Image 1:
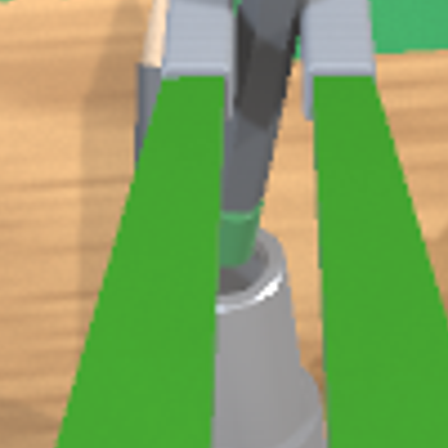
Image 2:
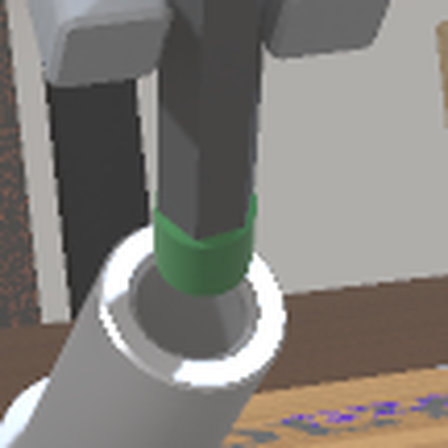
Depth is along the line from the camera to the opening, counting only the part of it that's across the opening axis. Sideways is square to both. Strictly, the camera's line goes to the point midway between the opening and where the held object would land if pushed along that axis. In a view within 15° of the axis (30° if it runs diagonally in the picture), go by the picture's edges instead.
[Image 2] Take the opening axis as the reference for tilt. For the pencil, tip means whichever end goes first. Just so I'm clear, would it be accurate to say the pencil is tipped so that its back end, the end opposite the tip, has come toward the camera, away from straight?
Yes

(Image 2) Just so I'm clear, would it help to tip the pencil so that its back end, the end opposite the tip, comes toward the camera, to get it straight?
No

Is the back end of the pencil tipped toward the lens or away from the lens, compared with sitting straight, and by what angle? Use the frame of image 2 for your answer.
Toward the lens, 10°

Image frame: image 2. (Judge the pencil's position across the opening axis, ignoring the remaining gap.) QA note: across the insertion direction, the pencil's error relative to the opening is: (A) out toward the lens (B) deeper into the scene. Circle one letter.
B

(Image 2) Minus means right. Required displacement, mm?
-1.0 mm

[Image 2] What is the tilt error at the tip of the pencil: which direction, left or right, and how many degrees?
Right, 11°

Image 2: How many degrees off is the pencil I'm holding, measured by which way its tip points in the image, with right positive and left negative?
11°

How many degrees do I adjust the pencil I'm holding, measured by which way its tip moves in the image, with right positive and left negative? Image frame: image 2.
-11°
